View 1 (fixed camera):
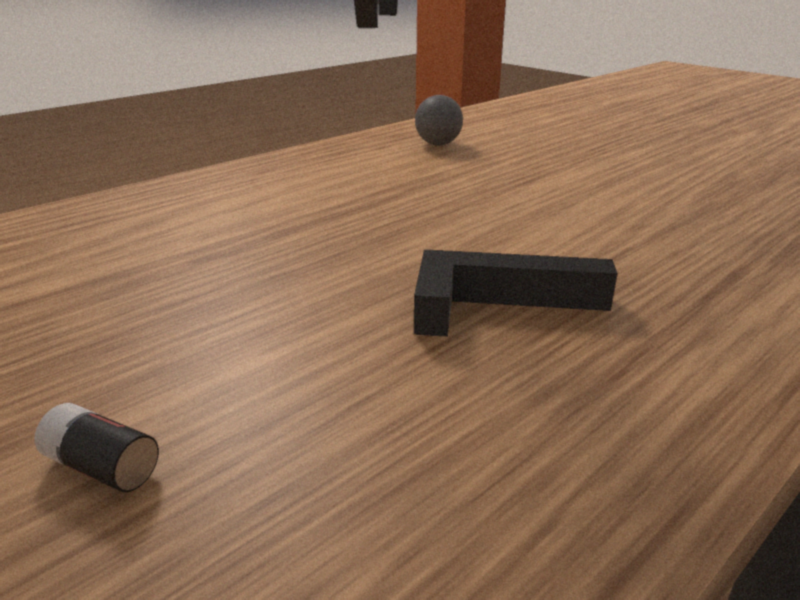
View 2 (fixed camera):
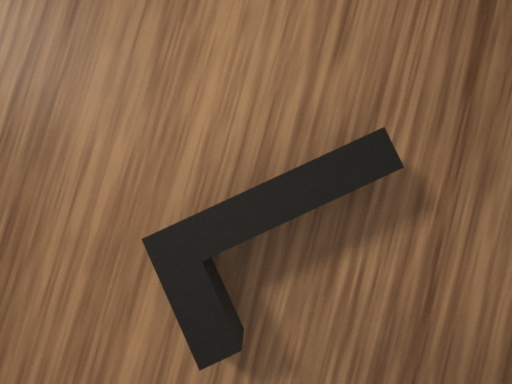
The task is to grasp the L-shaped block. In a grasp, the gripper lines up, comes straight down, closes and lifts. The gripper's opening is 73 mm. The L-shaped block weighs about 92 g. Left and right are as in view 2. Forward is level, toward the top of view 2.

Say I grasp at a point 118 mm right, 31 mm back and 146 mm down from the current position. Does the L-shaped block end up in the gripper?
Yes
